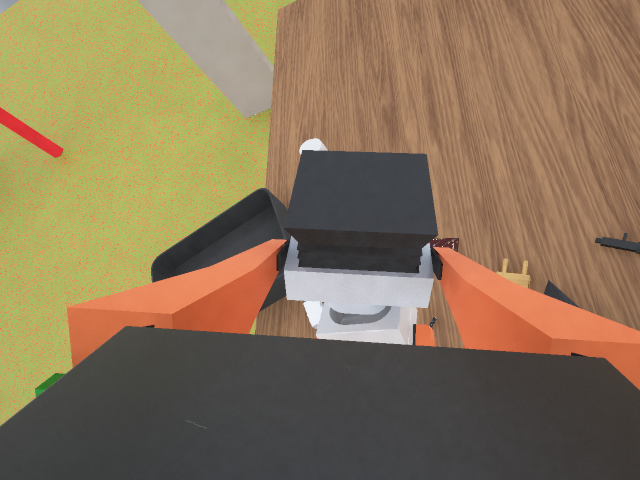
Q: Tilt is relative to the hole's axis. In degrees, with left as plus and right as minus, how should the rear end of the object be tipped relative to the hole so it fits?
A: +19°
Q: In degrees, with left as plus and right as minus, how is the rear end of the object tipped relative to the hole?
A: -19°
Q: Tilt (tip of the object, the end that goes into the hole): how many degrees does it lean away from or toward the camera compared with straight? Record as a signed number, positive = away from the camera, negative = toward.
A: 8°
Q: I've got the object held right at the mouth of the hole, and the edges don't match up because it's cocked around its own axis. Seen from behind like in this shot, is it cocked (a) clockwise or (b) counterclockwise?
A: b
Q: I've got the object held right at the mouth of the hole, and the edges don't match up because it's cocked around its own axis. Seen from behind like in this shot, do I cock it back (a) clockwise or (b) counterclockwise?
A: a
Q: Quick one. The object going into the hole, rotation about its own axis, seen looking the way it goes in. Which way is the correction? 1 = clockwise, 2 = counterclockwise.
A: 1
